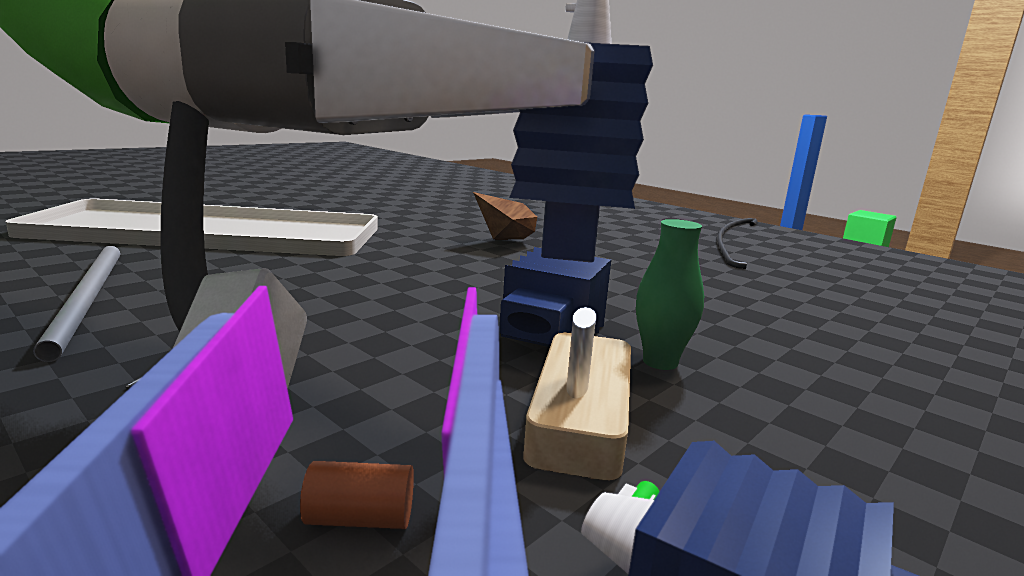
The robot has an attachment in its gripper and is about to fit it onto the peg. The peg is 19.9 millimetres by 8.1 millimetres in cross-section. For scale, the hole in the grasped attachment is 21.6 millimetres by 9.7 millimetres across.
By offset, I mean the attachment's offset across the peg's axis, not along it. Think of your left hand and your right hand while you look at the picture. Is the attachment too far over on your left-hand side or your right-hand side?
It's too far over on the left-hand side.
